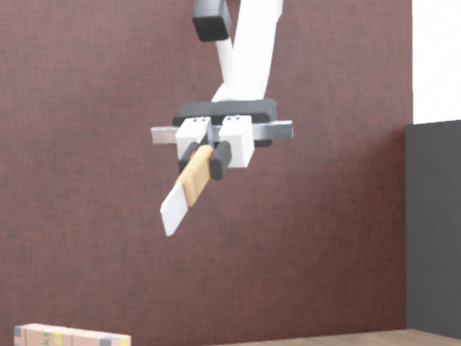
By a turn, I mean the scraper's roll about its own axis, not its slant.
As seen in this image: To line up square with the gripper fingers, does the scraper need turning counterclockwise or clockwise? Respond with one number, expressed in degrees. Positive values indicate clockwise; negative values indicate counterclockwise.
5
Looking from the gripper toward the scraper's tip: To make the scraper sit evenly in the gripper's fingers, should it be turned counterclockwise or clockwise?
counterclockwise
